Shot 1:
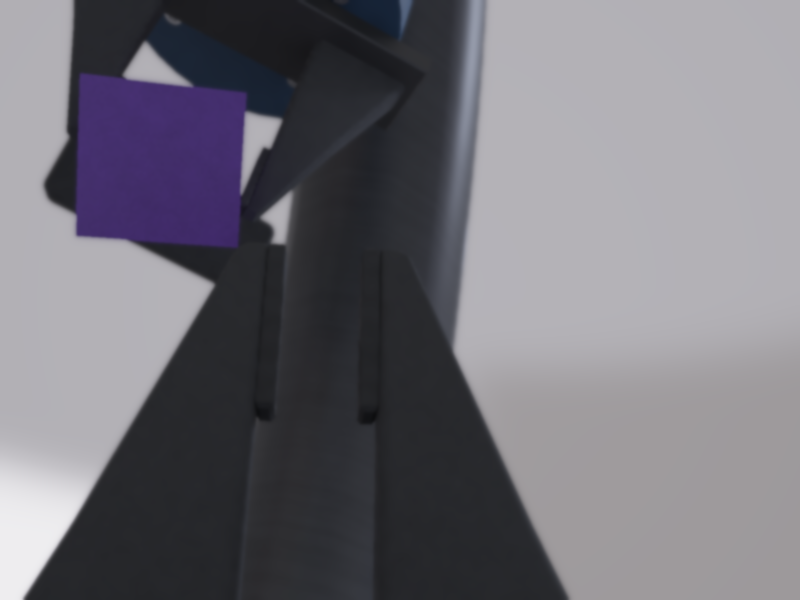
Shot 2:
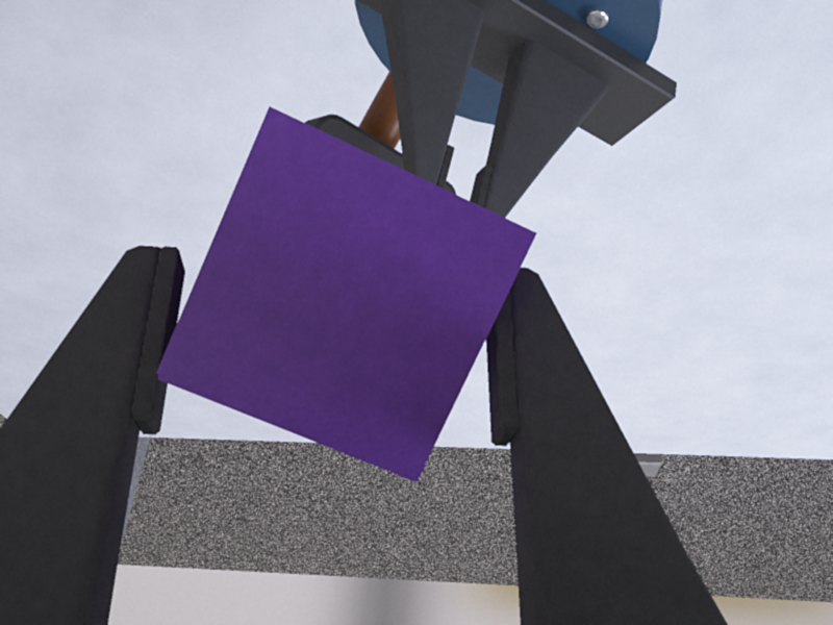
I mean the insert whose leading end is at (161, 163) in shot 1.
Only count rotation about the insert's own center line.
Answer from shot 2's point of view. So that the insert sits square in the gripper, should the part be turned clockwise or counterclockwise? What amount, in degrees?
Counterclockwise, 21.0°

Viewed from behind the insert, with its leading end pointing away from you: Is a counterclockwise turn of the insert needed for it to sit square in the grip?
Yes

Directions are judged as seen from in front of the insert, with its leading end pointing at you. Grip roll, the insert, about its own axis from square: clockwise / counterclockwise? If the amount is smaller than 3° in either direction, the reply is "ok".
Counterclockwise

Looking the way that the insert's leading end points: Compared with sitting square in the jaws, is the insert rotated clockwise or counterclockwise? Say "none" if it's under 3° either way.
Clockwise
